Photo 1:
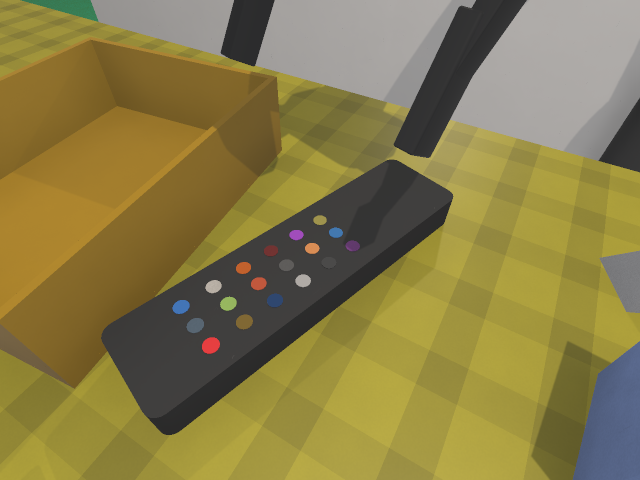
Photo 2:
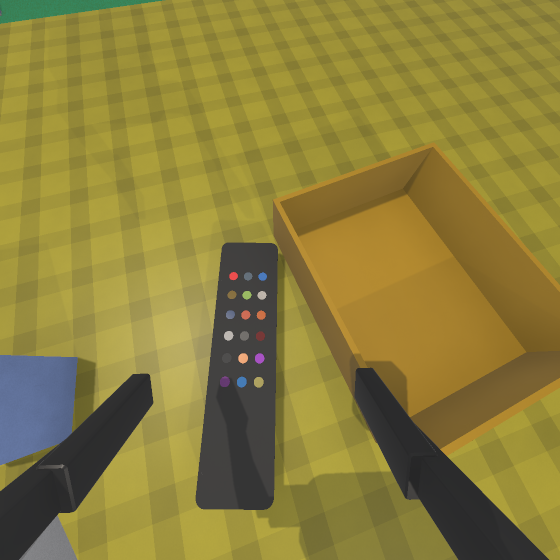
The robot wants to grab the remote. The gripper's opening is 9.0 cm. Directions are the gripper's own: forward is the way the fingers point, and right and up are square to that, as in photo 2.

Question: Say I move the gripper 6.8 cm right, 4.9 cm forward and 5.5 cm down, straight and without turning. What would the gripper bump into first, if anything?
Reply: The tray

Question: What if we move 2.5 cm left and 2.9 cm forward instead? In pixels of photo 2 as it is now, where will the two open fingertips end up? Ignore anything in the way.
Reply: [134, 356] and [294, 352]

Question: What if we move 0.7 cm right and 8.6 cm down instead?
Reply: [185, 540] and [361, 533]

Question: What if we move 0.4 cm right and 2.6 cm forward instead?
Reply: [184, 358] and [346, 354]

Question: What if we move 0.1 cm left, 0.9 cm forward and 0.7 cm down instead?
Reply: [161, 390] and [346, 385]

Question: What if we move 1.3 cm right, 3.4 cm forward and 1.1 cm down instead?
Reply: [206, 368] and [357, 364]

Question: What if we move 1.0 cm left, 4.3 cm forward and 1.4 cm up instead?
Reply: [169, 323] and [315, 320]

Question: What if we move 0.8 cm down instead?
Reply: [154, 404] and [354, 398]

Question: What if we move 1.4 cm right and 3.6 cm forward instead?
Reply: [207, 349] and [357, 345]
